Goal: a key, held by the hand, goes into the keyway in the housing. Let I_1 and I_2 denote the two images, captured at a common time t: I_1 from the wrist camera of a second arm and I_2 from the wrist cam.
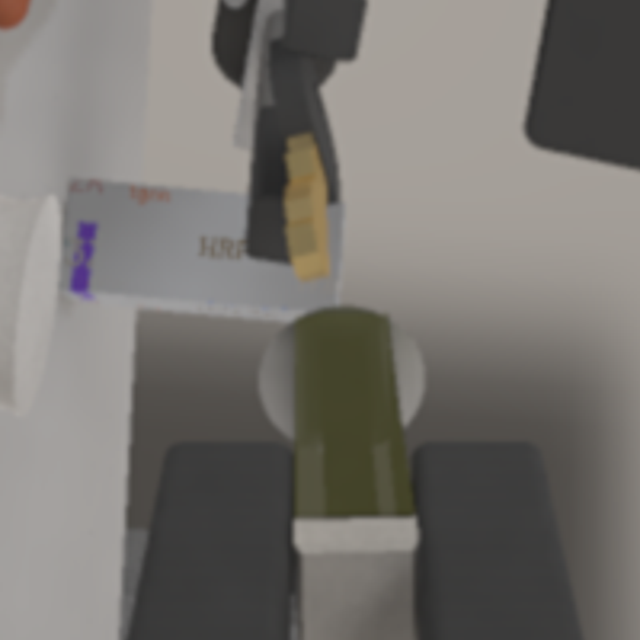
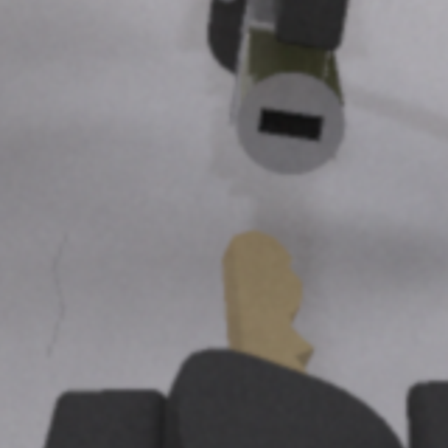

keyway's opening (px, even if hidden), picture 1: (341, 380)
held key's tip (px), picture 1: (307, 264)
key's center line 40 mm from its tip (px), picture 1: (304, 97)
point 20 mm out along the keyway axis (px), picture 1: (334, 263)
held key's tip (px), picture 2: (258, 245)
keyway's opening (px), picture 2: (290, 124)
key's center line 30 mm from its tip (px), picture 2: (284, 434)
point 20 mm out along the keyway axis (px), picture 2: (295, 197)
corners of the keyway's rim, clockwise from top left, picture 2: (261, 107), (324, 116), (320, 141), (257, 132)
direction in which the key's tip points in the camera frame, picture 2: [-0.04, -0.26, 0.96]
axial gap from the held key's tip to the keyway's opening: 2.68 cm
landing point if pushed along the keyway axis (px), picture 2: (259, 139)
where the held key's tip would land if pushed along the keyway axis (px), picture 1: (311, 420)
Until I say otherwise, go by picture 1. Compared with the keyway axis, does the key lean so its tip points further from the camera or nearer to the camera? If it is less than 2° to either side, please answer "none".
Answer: further
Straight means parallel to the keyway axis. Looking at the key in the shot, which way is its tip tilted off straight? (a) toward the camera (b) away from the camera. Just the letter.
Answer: b
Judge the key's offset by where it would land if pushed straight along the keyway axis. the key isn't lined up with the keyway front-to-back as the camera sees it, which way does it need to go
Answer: forward, toward the camera
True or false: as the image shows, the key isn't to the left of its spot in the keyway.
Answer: False
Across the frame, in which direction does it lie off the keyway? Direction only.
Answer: left
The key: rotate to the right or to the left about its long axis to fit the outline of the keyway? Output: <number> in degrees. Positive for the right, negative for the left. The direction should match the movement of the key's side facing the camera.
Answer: +14
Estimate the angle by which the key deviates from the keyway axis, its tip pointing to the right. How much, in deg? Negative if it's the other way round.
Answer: 0
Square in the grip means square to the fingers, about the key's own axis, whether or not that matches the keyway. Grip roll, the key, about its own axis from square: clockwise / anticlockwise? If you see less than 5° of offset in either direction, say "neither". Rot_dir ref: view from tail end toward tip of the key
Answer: clockwise
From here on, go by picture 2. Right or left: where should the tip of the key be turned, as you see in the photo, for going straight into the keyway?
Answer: right
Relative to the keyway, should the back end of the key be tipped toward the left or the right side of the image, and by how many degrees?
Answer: Toward the left side, 4 degrees
